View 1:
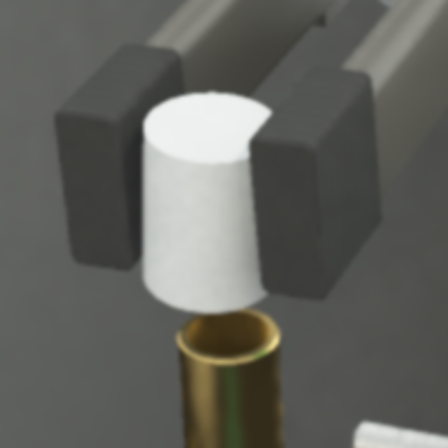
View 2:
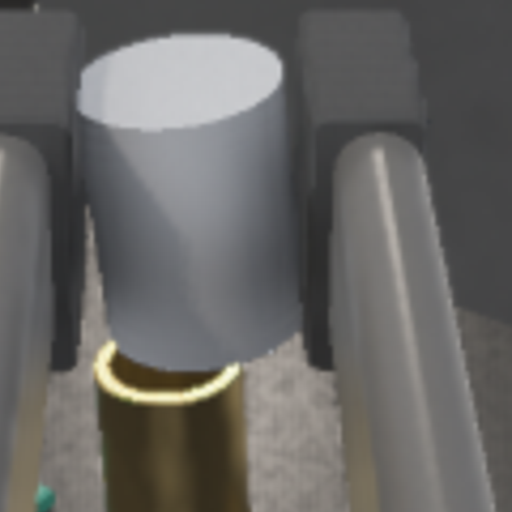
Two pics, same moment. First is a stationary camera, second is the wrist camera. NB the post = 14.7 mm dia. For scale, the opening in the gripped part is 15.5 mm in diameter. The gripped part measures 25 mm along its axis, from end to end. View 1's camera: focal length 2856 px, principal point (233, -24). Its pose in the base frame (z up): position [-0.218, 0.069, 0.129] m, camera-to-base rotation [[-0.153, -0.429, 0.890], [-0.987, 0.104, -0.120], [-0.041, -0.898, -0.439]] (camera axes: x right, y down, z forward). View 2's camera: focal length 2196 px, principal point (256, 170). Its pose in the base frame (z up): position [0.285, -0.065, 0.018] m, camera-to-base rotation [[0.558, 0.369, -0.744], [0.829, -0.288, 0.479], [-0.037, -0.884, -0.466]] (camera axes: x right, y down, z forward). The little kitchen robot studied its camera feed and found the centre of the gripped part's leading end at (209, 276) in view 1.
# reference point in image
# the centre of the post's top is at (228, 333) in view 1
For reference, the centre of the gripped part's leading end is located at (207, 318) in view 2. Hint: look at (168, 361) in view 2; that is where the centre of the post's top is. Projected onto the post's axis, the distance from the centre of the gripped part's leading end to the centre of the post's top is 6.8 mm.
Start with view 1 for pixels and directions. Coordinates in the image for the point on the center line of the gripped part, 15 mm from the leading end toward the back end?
(211, 188)
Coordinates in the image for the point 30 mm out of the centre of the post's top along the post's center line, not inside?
(219, 153)
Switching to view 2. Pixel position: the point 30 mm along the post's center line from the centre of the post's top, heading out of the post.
(150, 85)
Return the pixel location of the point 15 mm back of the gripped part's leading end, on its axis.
(189, 179)
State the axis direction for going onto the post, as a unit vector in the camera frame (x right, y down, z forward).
[0.04, 0.88, 0.47]
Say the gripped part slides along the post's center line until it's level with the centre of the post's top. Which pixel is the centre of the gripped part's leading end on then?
(211, 378)
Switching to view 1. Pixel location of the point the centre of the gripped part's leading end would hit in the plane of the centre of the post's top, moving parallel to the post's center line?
(211, 316)
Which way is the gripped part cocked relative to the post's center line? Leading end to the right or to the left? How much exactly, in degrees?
3° left
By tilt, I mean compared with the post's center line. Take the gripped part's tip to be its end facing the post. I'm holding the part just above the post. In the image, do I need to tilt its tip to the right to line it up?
Yes
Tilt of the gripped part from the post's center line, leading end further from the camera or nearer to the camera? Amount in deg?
2° further
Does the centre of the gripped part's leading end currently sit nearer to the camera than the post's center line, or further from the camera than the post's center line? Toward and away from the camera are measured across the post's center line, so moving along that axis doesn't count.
Further
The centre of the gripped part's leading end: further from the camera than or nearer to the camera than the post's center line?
Further
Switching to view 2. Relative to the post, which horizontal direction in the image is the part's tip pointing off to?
Right
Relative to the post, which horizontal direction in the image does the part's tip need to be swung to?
Left
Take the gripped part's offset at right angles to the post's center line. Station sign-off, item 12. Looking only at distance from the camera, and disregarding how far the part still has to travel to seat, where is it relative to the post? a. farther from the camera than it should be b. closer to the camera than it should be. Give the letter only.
b
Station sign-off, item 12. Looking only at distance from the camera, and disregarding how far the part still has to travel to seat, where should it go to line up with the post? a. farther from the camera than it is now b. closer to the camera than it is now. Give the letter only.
a
